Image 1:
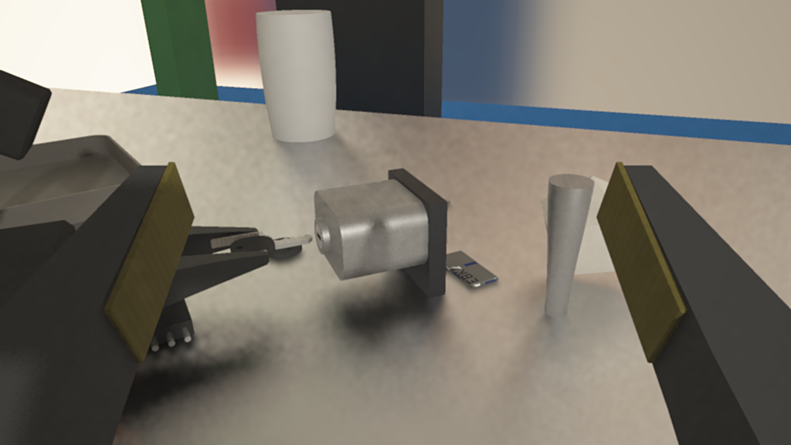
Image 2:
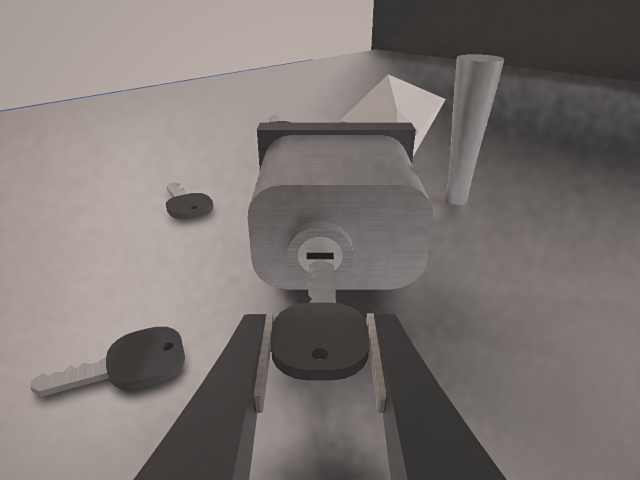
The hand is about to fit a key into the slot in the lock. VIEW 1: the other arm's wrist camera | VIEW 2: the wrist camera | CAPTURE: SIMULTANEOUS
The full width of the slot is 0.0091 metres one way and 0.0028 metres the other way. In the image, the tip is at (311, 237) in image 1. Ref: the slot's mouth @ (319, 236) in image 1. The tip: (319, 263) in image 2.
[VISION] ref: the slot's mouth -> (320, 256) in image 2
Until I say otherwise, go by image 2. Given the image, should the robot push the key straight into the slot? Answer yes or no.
Yes. It's lined up and straight, so guide it straight in.
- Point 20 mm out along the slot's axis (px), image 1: (285, 242)
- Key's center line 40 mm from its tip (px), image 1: (243, 249)
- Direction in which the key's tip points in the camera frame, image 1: [0.93, -0.16, 0.33]
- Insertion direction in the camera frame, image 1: [0.93, -0.16, 0.33]
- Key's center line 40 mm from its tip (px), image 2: (320, 353)
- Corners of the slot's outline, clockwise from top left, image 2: (306, 252), (334, 252), (333, 259), (306, 259)
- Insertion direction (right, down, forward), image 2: [0.00, -0.51, 0.86]
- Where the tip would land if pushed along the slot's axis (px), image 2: (319, 256)
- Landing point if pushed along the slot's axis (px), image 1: (318, 236)
